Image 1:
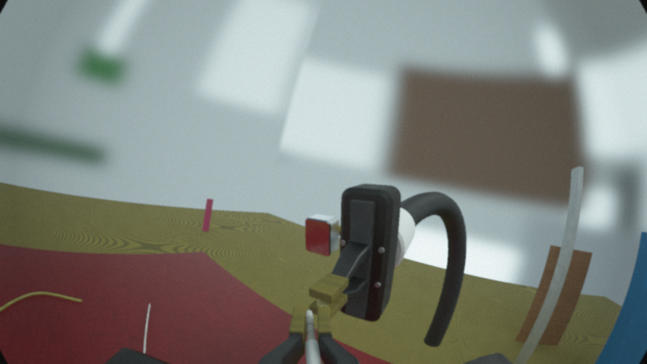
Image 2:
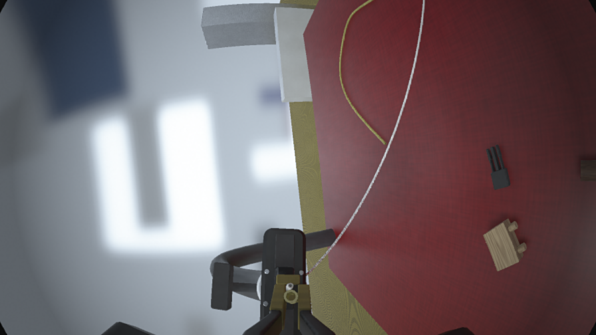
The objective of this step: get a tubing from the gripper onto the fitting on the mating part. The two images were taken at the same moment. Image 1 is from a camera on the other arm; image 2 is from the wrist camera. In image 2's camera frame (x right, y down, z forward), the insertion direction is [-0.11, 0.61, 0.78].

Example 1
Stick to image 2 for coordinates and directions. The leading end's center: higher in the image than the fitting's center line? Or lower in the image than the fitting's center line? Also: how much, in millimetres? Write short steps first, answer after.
Leading end at (292, 298), fitting at (290, 285)
Gap along the axis ≈ 4.3 mm
Pushed straight on, it lands at (291, 298)
Its miss has a component of 13.1 px down in the image
Scale that way ≈ 1.42 px/mm
Offset = 13.1 / 1.42 = 9.2 mm
=> Lower, 9.2 mm
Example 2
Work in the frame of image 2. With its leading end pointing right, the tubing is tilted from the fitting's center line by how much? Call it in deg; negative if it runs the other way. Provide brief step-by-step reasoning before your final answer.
Leading end at (292, 298)
20 mm back along its center line: (291, 296)
If it were straight, that would be at (295, 297)
The difference has a component of 4.2 px left
At about 1.82 px/mm, that's 4.2 / 1.82 = 2.3 mm
Its back end leans asin(2.3 / 20) = 7° that way, so its leading end points right
=> 7
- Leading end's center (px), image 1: (323, 309)
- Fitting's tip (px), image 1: (308, 312)
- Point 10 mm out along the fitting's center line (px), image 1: (308, 304)
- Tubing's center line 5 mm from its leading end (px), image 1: (322, 304)
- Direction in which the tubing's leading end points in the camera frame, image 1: [0.11, 0.11, -0.99]
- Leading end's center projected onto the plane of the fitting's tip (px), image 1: (324, 313)
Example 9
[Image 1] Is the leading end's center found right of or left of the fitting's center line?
Right
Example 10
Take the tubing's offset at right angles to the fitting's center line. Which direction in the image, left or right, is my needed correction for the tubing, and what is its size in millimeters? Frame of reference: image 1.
Left, 9.0 mm
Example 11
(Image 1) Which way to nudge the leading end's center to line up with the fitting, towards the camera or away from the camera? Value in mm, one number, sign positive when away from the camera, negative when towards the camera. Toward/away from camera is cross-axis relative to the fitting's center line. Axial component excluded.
-1.8
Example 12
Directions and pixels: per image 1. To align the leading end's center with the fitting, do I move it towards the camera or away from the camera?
Towards
